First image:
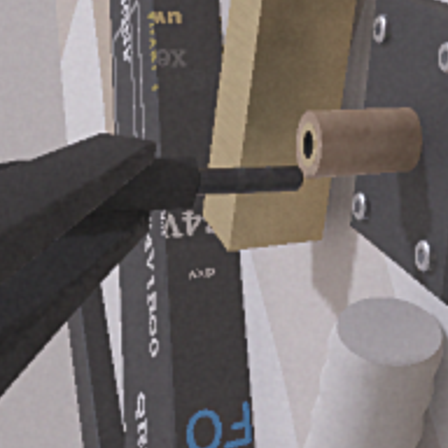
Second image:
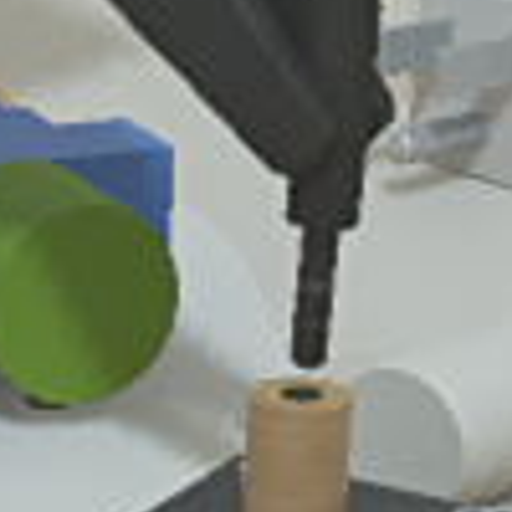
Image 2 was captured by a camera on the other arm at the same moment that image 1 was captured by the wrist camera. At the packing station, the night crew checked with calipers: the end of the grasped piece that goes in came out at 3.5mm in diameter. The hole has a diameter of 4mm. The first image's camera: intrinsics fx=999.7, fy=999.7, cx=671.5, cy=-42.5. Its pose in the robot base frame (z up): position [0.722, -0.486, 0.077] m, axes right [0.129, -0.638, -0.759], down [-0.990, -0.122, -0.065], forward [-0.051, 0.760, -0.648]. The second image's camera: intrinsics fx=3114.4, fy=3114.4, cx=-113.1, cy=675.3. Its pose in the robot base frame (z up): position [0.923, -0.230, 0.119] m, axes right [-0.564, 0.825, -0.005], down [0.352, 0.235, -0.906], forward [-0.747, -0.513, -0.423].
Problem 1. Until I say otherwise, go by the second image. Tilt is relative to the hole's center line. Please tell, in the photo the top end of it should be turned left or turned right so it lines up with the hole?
left
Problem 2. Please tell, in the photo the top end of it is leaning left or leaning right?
right
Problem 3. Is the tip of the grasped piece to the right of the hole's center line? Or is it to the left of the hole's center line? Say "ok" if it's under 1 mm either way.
ok
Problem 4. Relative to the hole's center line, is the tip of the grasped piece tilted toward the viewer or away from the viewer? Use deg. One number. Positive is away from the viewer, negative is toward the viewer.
3
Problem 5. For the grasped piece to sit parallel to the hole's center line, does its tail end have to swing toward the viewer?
No
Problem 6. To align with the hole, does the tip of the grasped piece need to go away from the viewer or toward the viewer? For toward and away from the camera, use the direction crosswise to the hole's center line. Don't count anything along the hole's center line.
Toward
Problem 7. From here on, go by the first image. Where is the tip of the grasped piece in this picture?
(300, 178)
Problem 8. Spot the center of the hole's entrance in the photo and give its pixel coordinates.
(308, 144)
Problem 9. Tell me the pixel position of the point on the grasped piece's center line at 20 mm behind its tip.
(140, 184)
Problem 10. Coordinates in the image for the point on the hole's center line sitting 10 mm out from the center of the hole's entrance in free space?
(234, 148)
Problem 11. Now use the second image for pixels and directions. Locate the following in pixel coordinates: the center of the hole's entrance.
(300, 394)
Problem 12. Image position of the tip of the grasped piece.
(307, 365)
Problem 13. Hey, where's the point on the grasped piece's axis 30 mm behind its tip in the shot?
(339, 45)
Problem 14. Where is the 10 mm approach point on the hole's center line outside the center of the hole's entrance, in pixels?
(306, 288)
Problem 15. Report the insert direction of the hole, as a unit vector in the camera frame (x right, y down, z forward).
[0.00, 0.91, 0.42]
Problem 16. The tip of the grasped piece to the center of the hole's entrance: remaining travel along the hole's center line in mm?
1.2 mm
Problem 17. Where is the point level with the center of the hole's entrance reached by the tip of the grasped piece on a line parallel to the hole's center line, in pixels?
(306, 377)
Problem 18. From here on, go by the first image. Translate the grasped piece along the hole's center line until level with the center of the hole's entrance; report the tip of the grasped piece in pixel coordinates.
(309, 177)
